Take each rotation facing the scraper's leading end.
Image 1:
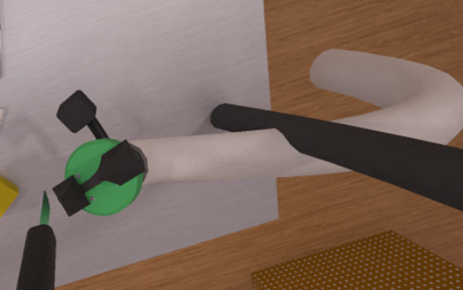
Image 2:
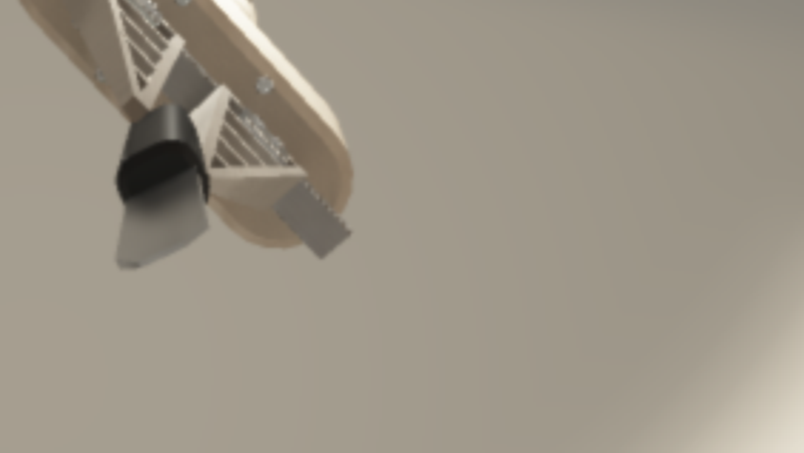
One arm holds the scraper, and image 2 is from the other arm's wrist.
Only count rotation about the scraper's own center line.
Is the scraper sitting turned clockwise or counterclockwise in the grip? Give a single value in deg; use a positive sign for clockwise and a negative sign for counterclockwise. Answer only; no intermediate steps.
18
